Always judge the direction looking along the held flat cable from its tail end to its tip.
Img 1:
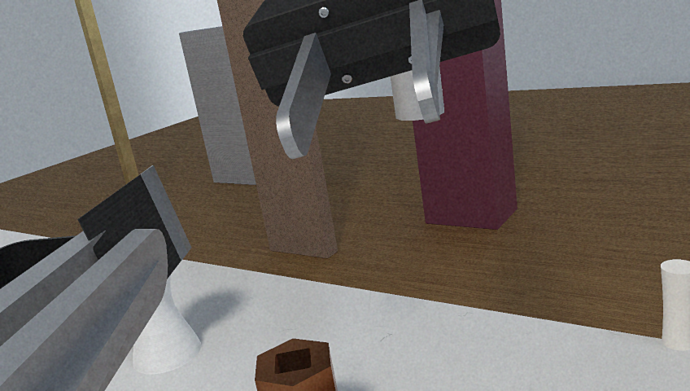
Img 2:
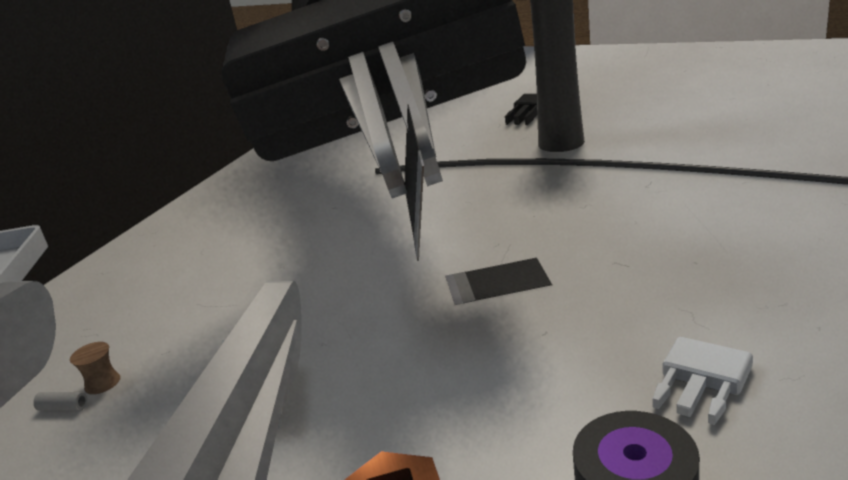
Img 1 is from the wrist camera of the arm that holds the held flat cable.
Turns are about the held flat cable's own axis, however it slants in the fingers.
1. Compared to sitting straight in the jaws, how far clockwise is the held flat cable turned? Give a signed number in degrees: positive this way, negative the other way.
-20
